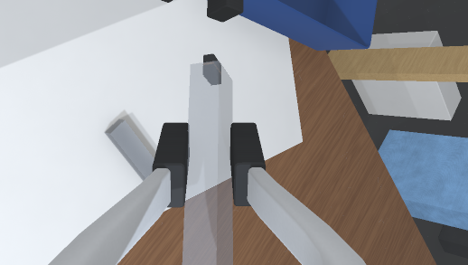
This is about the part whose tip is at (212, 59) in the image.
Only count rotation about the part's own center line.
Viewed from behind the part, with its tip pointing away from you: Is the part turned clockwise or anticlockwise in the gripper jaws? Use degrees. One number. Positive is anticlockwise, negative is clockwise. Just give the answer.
19
